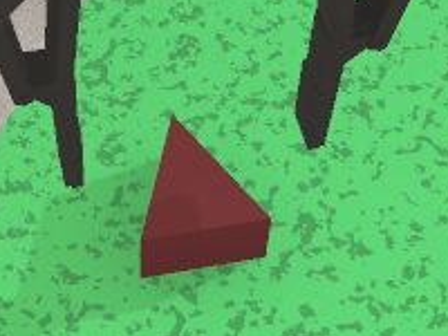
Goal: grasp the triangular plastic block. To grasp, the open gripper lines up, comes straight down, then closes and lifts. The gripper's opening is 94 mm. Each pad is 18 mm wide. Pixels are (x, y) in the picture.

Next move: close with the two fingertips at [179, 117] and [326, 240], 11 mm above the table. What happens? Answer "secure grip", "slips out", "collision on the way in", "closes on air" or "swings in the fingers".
closes on air
